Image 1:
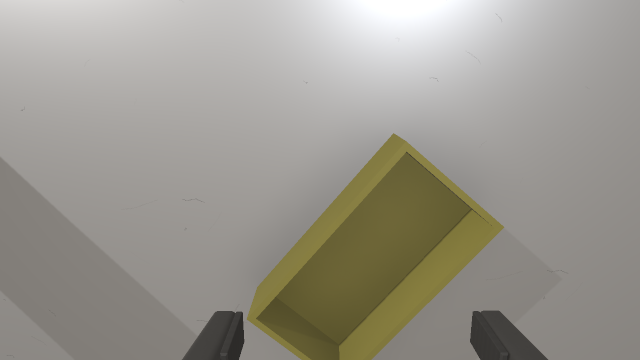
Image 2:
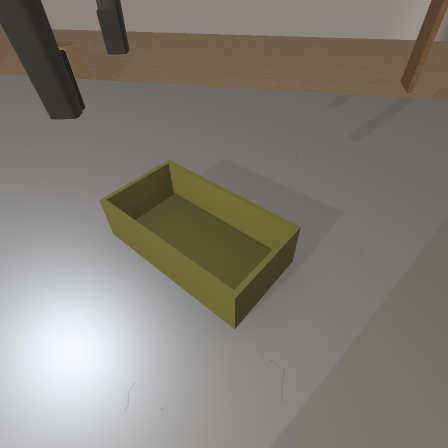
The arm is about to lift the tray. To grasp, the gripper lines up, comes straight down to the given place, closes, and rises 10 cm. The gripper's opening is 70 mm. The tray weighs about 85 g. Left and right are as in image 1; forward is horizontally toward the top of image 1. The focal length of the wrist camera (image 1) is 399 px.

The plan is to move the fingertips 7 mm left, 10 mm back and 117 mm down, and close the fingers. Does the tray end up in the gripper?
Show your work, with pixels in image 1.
Open fingertips: [270, 227] and [387, 227]
Their height above the table: 28 mm
Way in: clear.
The fingers overlap it by 12 mm from their tips.
Width at the pads: 13 mm
Once gripped, the pads press on it head-on.
Weight: about 85 g
Center of mass: [366, 256], 36 mm horizontally from the middle of where it's gripped
The pads can hold that.
Answer: Yes

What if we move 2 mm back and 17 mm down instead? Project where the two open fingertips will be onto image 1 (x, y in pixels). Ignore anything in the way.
[253, 304] and [452, 304]

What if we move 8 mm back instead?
[244, 347] and [468, 347]
